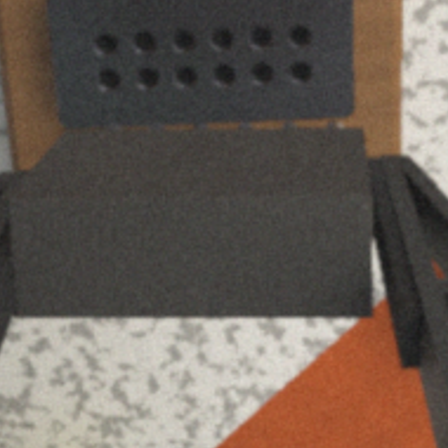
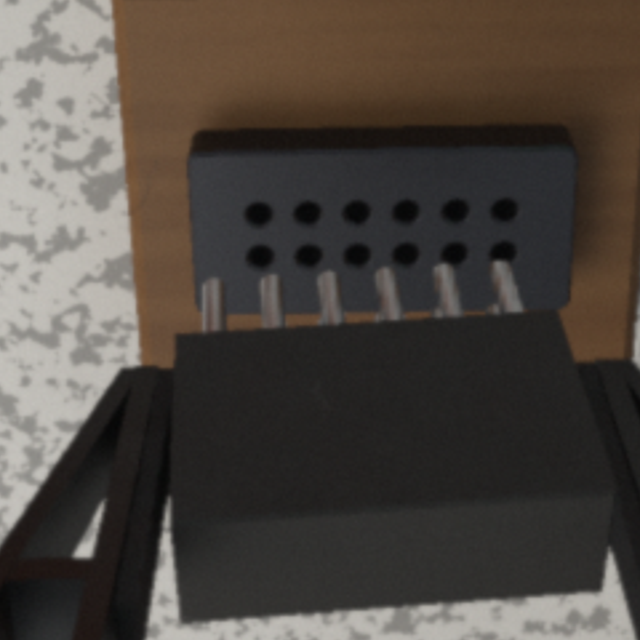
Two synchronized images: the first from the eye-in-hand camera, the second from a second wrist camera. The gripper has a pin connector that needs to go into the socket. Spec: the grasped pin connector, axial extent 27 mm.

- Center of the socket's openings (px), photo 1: [203, 58]
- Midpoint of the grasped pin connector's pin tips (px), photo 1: [223, 152]
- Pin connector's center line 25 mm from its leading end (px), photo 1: [192, 248]
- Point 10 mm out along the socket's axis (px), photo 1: [199, 90]
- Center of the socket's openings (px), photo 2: [382, 234]
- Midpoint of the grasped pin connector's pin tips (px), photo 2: [357, 299]
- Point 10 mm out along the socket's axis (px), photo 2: [386, 288]
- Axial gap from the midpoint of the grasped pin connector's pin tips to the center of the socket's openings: 18.0 mm
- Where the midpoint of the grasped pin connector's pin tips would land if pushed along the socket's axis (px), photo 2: [353, 200]
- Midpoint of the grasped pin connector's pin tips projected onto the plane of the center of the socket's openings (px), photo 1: [227, 86]

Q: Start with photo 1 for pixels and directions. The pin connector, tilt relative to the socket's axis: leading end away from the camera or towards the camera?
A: Away

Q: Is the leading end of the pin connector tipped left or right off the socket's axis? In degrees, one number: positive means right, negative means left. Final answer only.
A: +5.4

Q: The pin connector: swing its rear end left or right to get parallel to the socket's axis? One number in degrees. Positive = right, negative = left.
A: +5.4

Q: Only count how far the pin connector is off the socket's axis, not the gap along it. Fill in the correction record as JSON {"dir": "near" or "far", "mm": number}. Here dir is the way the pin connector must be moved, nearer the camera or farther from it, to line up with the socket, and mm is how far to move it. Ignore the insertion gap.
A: {"dir": "near", "mm": 3.7}

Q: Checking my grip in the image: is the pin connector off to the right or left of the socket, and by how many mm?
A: Right, 3.5 mm

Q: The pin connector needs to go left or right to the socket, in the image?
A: Left

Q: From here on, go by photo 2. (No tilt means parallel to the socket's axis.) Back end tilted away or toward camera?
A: away

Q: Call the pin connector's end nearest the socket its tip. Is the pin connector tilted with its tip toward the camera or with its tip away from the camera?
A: It's tilted 9.3° with its tip toward the camera.
